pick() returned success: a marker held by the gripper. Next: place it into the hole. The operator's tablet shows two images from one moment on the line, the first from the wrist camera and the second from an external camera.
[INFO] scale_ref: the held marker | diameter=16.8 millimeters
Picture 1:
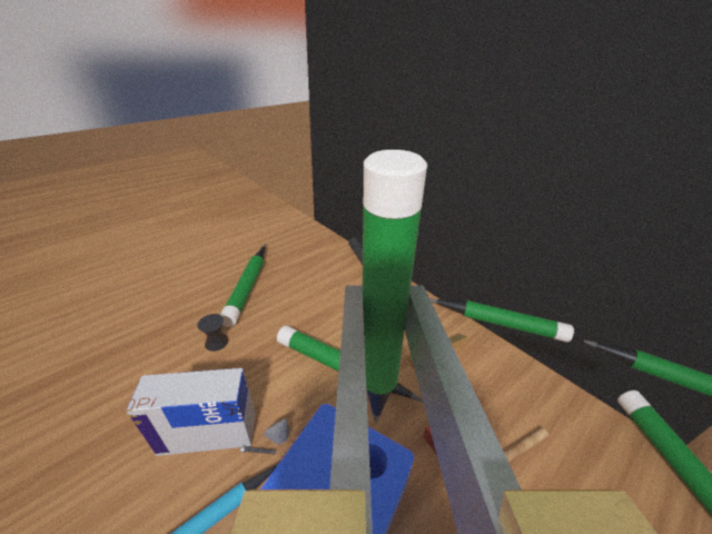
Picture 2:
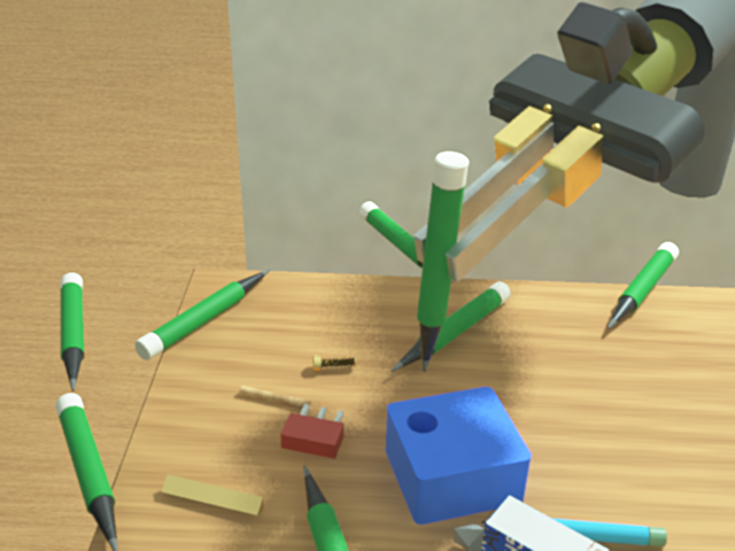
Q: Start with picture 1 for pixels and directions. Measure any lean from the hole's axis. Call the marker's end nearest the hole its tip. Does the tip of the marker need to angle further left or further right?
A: Further left
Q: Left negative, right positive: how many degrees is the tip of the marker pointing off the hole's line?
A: 2°
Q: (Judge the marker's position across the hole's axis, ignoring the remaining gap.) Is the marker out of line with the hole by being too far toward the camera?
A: No
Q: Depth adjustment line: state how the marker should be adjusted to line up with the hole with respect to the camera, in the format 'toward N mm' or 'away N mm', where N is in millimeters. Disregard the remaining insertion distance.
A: toward 1.5 mm
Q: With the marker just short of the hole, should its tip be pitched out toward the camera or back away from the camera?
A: Out toward the camera
